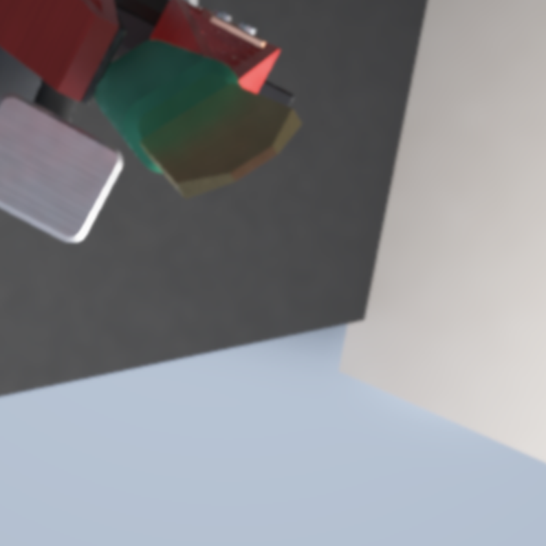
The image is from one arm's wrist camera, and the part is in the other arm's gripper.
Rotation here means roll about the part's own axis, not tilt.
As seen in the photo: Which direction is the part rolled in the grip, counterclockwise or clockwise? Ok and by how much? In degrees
clockwise, 32 degrees

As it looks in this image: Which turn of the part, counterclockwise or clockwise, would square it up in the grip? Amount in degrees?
counterclockwise, 32 degrees

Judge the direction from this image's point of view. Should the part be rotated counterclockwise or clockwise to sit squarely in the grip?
counterclockwise

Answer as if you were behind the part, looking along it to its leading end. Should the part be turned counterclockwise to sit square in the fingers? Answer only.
no
